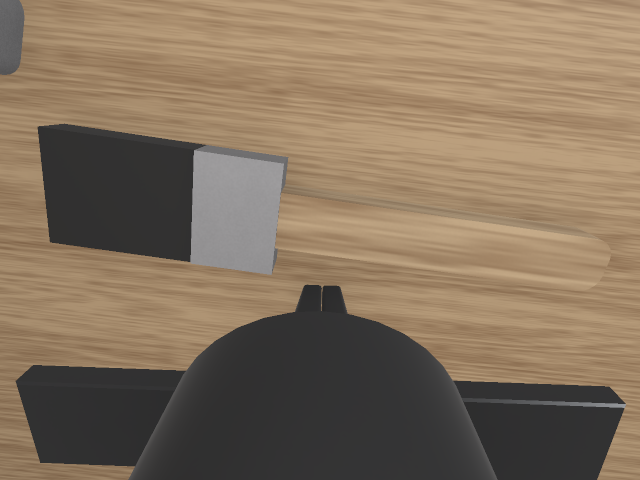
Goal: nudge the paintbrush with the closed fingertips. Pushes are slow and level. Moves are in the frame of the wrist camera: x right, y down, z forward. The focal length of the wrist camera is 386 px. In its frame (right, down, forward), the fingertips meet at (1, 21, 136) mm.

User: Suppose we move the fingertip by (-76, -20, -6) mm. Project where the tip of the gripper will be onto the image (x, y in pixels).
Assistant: (97, 242)

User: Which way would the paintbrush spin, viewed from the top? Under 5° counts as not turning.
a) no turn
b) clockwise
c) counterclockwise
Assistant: a
